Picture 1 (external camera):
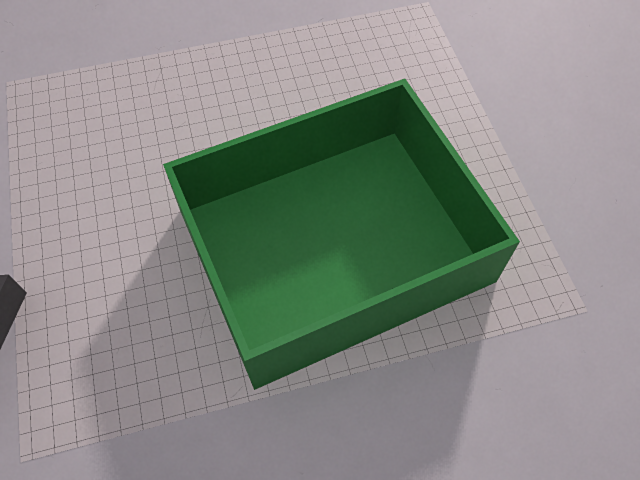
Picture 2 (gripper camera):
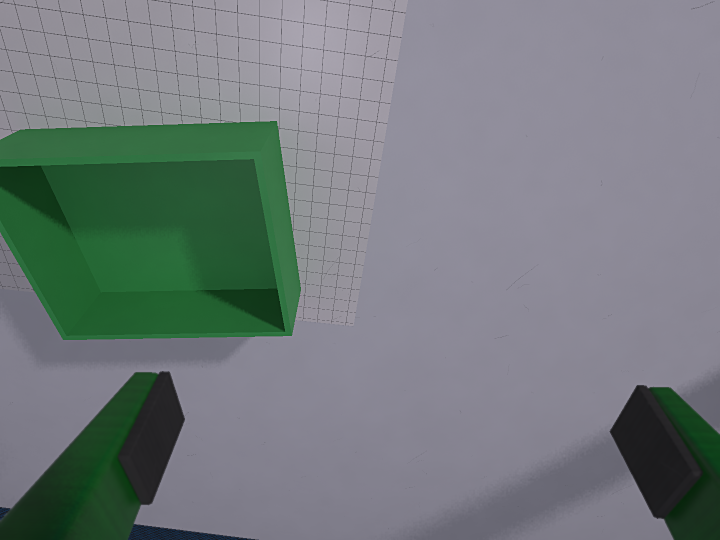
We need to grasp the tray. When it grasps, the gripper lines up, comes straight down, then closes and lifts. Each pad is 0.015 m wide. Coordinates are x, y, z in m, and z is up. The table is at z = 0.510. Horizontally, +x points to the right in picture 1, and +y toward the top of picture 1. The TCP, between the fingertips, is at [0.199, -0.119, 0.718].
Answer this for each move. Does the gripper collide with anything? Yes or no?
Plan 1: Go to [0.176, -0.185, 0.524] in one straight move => No
